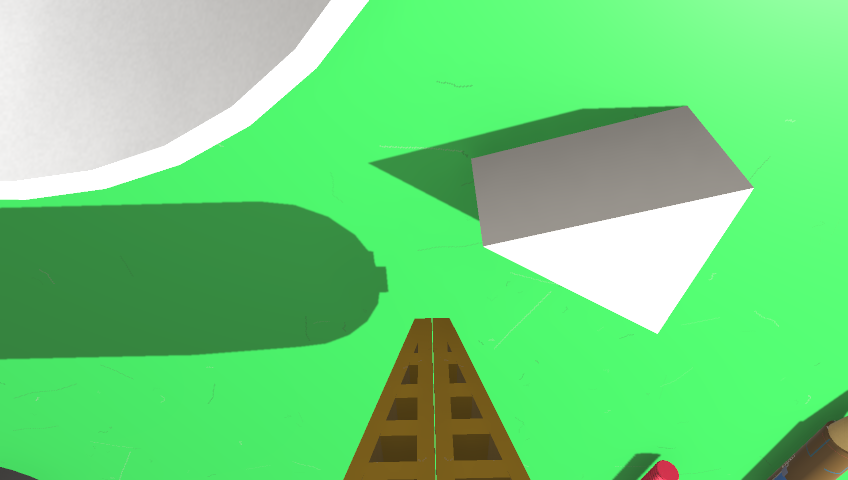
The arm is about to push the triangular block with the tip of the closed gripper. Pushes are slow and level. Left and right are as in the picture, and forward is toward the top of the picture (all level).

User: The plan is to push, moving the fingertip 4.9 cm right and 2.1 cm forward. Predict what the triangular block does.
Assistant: It slides, and turns counterclockwise by about 35° (seen from above).

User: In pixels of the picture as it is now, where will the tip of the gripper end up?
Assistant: (646, 279)

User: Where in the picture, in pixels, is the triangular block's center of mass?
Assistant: (608, 213)
